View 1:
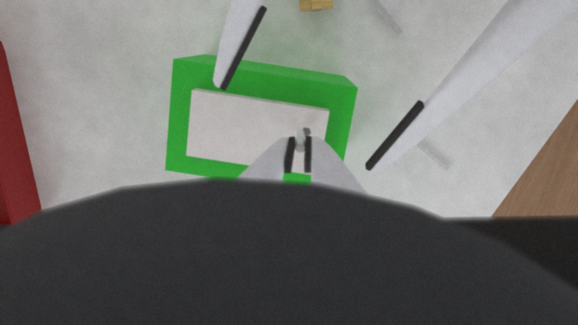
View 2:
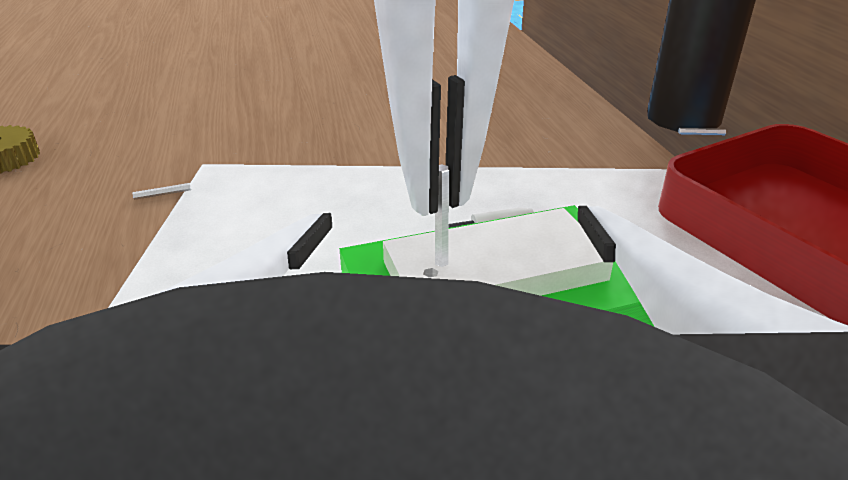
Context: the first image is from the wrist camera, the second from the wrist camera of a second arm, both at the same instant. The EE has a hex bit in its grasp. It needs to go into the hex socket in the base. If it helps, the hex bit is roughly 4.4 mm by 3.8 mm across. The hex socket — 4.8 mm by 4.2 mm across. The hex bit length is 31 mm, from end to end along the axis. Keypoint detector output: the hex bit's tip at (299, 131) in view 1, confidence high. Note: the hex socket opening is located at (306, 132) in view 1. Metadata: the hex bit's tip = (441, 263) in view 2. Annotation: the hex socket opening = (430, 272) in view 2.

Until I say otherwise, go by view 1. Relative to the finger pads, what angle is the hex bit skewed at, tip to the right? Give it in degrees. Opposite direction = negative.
-2
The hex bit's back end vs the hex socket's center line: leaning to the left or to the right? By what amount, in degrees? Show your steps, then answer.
Tip at (299, 131)
30 mm back along its center line: (300, 147)
If it were straight, that would be at (298, 148)
The difference has a component of 1.7 px to the right
At about 2.6 px/mm, that's 1.7 / 2.6 = 0.7 mm
Its back end leans asin(0.7 / 30) = 1° that way, so its tip points to the left
Answer: right, 1°
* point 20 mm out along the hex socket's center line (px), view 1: (306, 142)
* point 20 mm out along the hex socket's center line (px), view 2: (431, 214)
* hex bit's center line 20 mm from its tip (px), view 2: (441, 204)
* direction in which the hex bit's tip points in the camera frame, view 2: [0.01, 0.81, 0.58]
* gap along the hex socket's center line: 3.0 mm
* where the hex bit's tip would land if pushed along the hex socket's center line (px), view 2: (441, 271)
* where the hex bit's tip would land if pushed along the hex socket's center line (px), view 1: (299, 130)
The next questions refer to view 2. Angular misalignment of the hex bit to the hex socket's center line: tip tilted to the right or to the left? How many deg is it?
right, 1°
